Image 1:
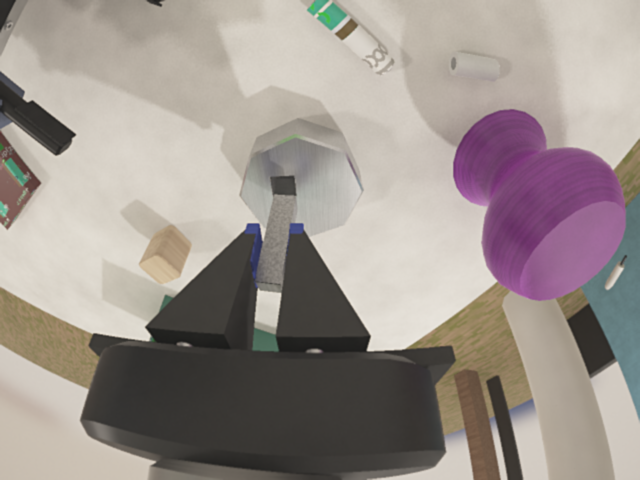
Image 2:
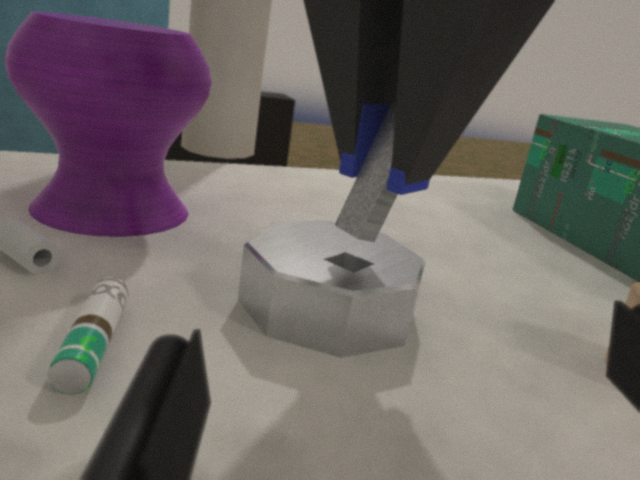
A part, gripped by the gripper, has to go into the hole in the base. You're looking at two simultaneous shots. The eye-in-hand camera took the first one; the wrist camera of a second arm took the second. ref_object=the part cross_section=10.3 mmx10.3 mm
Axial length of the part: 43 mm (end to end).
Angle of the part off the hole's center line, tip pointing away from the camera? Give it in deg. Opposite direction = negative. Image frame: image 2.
-11

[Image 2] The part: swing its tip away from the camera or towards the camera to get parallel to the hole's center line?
Away

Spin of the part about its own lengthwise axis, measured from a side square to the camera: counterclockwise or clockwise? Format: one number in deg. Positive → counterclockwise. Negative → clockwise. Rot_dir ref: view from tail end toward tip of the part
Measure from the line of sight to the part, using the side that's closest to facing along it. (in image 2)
-30

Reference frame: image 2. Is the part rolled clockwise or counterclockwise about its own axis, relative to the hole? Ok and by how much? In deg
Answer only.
2° clockwise

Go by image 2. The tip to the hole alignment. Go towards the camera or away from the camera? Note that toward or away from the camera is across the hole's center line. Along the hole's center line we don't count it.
Towards

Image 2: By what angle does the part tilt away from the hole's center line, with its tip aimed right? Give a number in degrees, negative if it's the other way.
-15

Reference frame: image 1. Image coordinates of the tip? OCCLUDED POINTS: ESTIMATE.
[286, 201]

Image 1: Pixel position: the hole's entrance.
[283, 186]

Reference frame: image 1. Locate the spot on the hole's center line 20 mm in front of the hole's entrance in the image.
[279, 211]

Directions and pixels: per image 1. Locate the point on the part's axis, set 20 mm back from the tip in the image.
[278, 238]

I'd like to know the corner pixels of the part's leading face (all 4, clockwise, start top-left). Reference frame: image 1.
[274, 194], [296, 195], [297, 208], [276, 207]

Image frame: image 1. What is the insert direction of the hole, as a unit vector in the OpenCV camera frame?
[0.00, -0.68, 0.73]

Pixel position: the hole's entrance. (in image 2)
[349, 261]

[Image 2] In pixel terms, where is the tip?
[354, 234]

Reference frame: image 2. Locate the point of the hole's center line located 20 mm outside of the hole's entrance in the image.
[359, 202]

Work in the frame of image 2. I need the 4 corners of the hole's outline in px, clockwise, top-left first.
[323, 259], [345, 251], [374, 263], [353, 272]

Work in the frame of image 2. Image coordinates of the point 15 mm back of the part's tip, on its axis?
[374, 191]

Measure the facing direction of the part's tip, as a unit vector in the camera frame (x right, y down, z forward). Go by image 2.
[-0.42, 0.89, 0.17]

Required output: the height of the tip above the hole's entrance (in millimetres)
8.3

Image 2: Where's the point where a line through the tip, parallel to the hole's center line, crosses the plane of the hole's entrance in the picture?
[350, 257]

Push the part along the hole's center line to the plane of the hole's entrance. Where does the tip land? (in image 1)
[287, 191]

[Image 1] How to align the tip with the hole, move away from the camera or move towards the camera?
Towards

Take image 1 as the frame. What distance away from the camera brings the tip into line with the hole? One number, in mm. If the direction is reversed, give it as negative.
-2.5
